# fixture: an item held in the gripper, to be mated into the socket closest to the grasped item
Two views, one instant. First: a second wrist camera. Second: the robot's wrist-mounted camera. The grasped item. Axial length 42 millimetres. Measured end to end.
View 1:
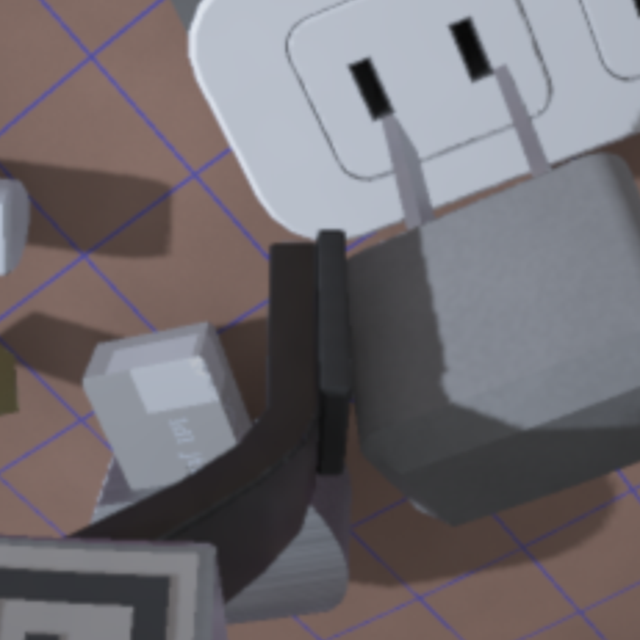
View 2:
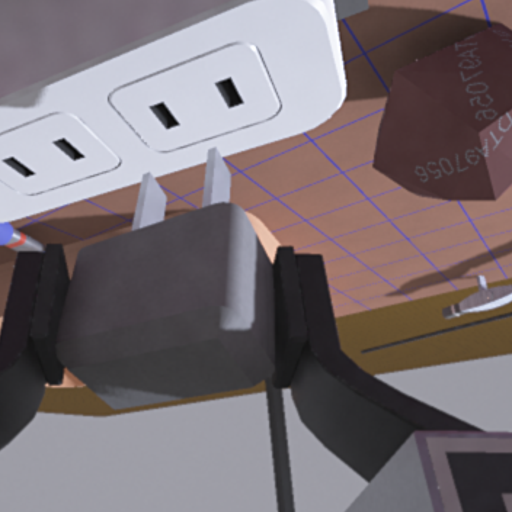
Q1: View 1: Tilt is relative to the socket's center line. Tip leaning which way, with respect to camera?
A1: Toward the camera.
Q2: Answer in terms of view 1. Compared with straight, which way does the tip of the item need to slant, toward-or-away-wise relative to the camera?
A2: Away from the camera
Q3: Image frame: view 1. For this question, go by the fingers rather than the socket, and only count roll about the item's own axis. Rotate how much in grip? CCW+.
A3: -28.5°
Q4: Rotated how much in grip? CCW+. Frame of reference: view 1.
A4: +28.5°
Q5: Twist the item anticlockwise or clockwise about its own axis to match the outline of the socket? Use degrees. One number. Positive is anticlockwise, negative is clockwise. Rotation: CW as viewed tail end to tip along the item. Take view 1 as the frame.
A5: -3.6
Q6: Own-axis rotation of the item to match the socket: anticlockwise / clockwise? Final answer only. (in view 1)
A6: Clockwise
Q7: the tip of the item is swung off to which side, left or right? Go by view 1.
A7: left
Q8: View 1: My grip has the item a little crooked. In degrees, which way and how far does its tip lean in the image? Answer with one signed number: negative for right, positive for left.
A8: 3.7°
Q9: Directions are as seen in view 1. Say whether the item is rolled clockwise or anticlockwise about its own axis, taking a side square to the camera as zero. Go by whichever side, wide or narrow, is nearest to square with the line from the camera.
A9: Anticlockwise
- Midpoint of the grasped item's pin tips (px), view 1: (453, 109)
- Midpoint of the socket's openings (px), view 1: (421, 69)
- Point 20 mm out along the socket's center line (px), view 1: (431, 130)
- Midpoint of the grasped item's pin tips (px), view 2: (186, 173)
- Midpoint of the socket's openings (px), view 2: (196, 105)
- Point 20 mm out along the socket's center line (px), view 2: (204, 204)
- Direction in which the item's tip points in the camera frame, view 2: [0.11, -0.82, 0.56]
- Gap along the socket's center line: 1.37 cm
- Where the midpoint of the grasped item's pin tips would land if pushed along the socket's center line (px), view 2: (181, 106)
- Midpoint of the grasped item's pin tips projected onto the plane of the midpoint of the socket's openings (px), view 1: (443, 70)
